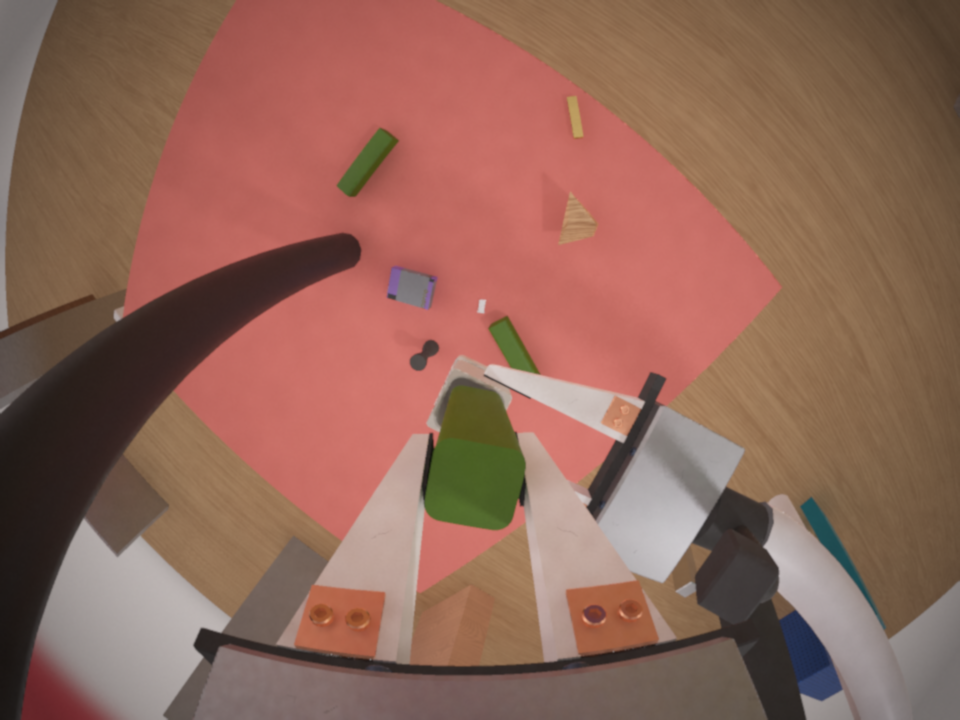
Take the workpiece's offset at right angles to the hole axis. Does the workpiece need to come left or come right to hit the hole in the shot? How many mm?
Left, 2.3 mm
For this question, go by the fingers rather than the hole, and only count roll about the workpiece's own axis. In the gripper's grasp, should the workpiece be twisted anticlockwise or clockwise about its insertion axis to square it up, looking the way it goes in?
Anticlockwise
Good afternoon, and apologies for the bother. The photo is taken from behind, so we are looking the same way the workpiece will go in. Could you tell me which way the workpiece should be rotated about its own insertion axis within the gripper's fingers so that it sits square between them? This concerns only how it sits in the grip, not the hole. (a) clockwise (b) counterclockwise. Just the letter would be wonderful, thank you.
b
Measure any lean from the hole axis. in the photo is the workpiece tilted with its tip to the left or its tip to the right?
left
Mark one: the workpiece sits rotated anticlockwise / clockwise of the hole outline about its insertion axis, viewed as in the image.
anticlockwise
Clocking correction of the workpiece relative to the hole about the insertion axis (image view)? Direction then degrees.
CW 14 deg
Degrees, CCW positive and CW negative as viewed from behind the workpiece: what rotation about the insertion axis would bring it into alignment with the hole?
-14°
